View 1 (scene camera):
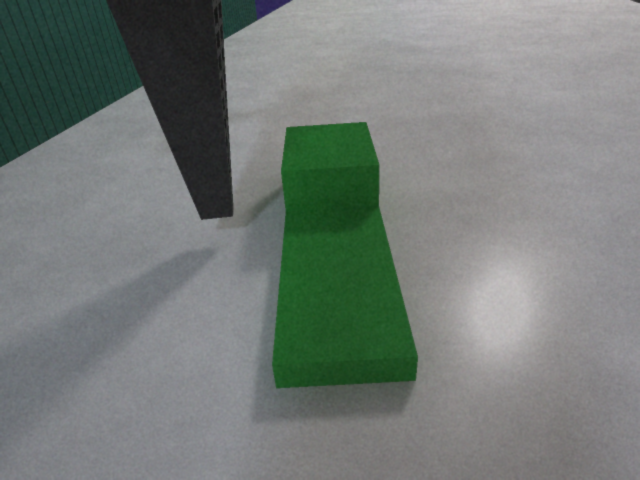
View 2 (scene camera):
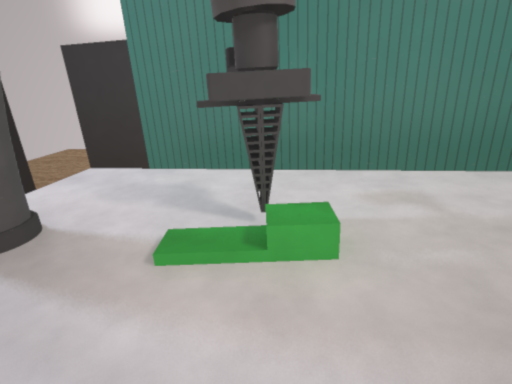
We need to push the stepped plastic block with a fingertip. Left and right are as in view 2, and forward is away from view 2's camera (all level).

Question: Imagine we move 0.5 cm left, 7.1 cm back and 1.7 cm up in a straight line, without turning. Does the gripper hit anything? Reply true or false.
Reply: true
